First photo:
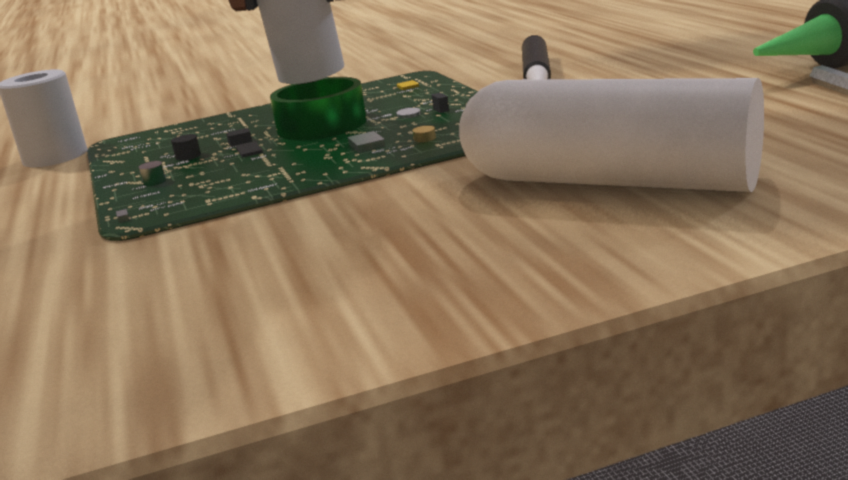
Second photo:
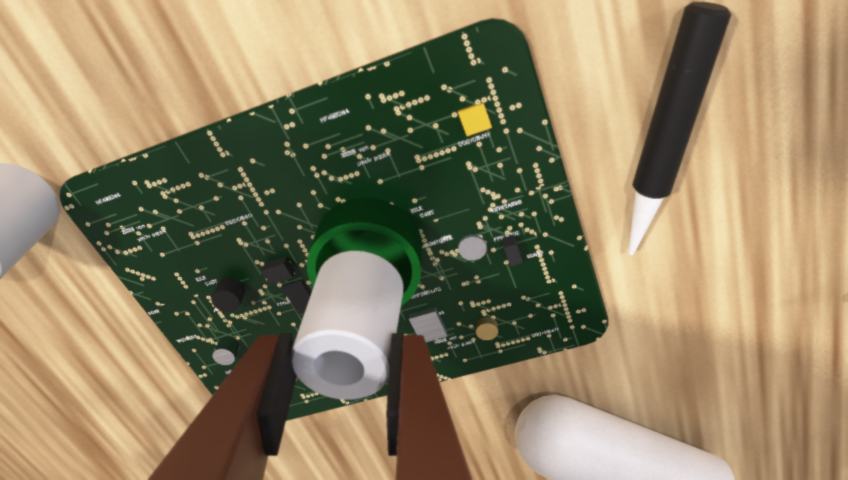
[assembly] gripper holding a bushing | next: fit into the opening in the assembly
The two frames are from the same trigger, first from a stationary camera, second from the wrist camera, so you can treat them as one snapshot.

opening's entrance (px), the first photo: (315, 88)
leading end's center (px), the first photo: (311, 72)
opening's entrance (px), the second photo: (363, 271)
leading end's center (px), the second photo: (360, 285)
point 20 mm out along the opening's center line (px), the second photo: (354, 324)
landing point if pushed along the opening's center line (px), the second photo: (362, 272)
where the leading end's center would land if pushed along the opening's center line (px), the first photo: (314, 89)

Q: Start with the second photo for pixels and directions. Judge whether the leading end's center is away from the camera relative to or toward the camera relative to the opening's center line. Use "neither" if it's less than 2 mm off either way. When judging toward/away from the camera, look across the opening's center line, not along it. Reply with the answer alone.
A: neither

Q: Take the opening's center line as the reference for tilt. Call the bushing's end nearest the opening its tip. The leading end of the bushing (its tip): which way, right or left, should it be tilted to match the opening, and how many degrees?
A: Left, 3°

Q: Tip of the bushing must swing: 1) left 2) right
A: 1

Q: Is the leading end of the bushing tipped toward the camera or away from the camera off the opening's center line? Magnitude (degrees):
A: toward, 4°

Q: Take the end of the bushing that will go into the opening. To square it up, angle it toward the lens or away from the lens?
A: Away from the lens
